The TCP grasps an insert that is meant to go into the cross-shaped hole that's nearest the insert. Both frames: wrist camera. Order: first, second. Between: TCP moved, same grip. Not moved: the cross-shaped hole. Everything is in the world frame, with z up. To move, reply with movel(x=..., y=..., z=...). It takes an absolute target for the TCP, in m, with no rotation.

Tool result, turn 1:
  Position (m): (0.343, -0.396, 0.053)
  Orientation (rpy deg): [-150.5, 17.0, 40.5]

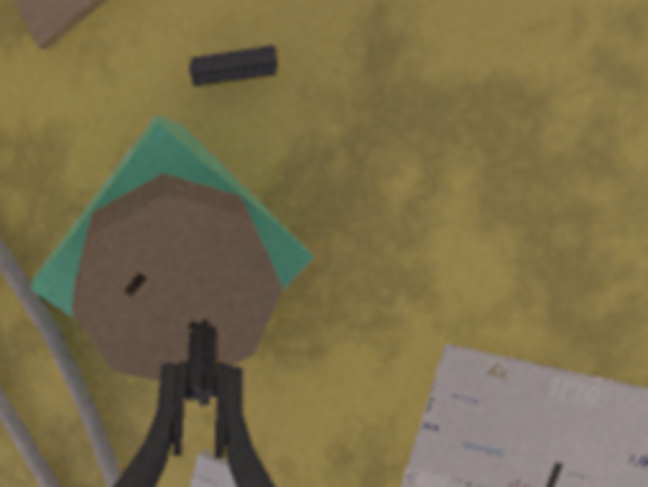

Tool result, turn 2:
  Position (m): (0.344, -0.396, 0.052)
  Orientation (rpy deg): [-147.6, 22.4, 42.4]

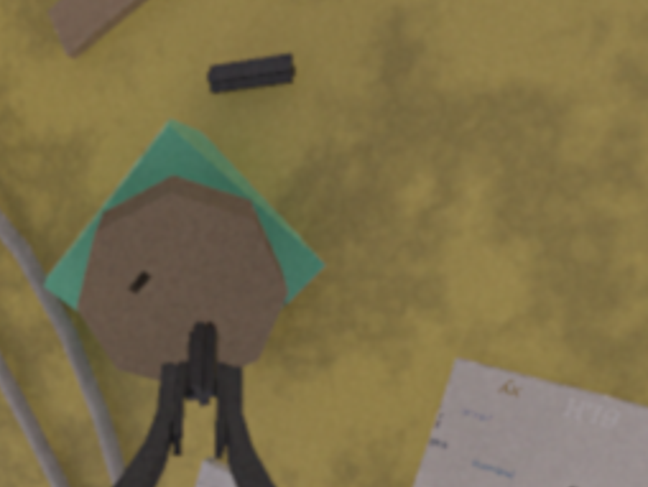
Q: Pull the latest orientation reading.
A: [-147.6, 22.4, 42.4]
